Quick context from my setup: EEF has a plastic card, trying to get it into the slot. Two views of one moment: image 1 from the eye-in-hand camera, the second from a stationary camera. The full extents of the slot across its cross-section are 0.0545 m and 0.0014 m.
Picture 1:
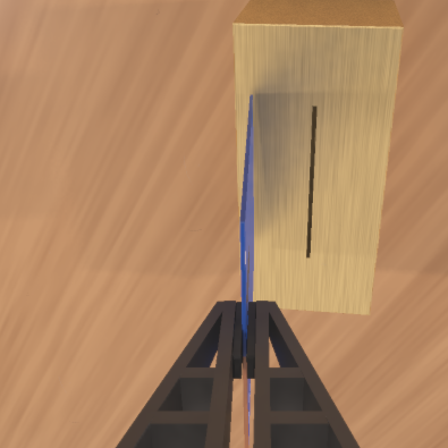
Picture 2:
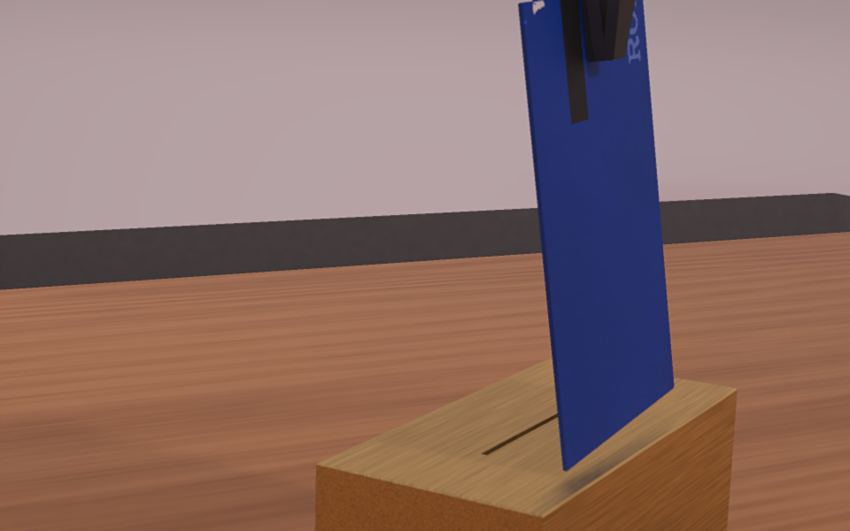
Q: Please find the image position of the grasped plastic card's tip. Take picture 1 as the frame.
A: (252, 179)
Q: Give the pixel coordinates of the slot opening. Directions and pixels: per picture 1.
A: (311, 187)
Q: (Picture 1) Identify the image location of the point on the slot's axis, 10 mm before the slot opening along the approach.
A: (309, 202)
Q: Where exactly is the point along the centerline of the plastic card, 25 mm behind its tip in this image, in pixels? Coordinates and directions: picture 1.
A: (250, 213)
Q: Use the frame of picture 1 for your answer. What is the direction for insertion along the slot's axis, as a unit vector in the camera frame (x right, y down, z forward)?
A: [0.12, -0.53, 0.84]
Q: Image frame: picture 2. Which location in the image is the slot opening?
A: (545, 421)
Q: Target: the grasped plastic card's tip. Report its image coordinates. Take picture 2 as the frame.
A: (623, 426)
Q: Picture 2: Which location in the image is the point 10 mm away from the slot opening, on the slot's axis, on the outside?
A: (548, 375)
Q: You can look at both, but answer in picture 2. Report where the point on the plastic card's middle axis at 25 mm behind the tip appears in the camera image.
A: (612, 305)
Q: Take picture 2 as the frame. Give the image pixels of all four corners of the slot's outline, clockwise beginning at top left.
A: (482, 452), (594, 393), (600, 394), (489, 454)
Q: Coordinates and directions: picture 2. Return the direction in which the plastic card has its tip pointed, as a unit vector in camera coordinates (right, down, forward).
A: [0.11, 0.98, 0.18]
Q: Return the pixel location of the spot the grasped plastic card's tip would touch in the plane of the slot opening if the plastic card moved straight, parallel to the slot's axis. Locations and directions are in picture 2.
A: (622, 441)
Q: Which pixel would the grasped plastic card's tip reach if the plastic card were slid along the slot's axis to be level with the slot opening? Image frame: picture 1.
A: (253, 175)
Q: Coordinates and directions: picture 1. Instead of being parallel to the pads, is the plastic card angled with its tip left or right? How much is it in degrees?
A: 0.0°
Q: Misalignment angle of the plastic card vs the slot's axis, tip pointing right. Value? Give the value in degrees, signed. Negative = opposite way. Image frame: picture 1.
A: -6.1
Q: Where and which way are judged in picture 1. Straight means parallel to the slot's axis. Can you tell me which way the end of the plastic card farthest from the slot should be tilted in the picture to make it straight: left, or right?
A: Left
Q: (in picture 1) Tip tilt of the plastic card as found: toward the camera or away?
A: As found, the tip is tilted 5.3° away from the camera.
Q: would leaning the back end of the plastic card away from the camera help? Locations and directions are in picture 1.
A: yes
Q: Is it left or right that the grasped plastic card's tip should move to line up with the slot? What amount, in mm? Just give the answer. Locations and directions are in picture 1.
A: 19 mm right
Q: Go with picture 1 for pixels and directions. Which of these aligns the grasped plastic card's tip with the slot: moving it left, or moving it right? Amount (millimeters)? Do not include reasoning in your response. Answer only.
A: 19 mm right
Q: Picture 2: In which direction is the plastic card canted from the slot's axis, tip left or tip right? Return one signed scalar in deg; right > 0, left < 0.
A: 8.0
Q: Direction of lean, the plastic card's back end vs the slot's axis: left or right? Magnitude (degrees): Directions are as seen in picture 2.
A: 8.0° left
